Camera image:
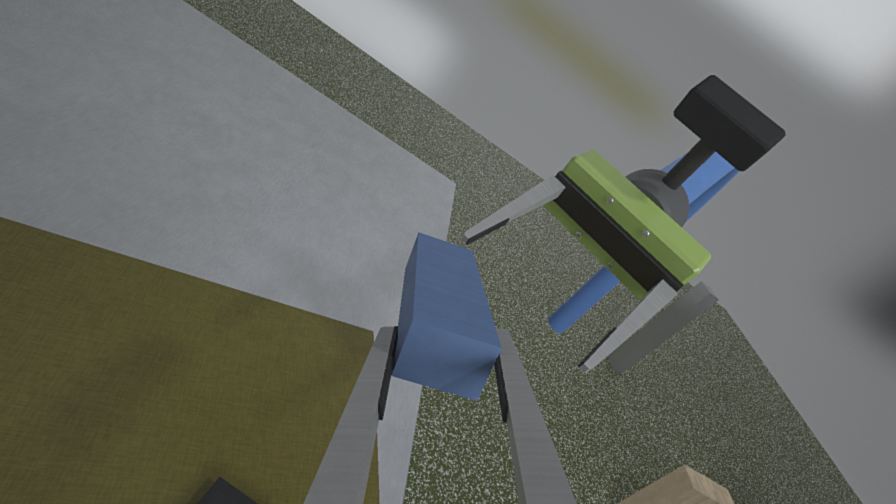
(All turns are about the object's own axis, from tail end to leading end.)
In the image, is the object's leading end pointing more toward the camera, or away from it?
away

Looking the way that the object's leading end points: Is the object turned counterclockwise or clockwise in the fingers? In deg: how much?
clockwise, 19.3 deg
